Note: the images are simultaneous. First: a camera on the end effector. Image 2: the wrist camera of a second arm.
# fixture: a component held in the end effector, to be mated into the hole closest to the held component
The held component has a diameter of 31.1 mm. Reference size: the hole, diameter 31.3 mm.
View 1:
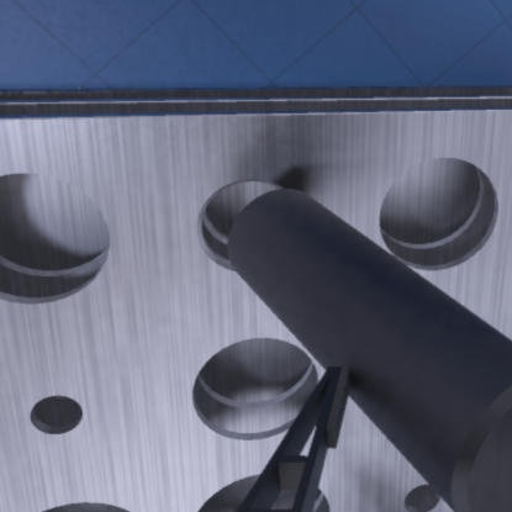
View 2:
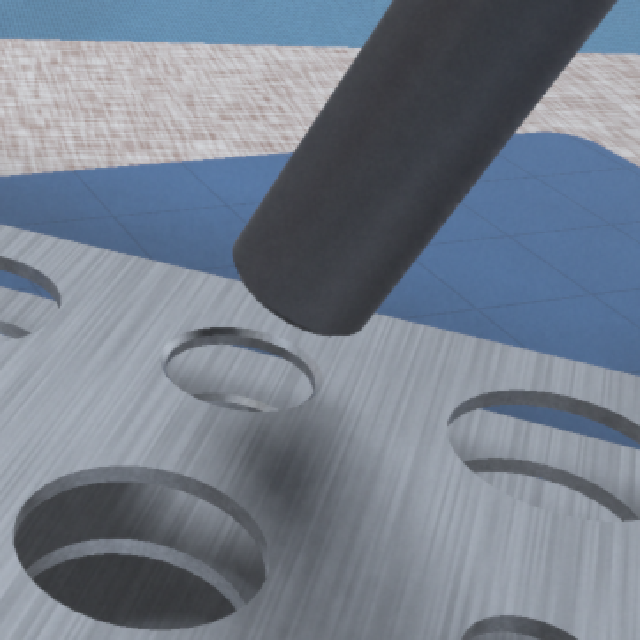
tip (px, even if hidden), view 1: x=275, y=234
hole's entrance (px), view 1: x=251, y=227
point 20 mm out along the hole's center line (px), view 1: x=251, y=255
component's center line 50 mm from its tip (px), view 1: x=358, y=308
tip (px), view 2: x=294, y=290
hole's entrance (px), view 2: x=241, y=367
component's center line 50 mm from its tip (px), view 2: x=442, y=83
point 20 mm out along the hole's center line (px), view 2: x=256, y=282
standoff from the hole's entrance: 17.7 mm
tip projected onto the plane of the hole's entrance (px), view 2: x=280, y=364
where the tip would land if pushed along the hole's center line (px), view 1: x=273, y=211
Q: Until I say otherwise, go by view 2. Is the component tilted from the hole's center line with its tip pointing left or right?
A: left
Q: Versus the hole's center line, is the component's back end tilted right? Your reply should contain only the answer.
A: yes
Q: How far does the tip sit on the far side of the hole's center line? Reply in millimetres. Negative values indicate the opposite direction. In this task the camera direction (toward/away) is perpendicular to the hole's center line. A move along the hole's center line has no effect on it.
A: 4.1
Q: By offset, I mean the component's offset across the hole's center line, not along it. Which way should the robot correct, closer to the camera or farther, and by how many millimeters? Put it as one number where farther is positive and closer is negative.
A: -4.1 mm
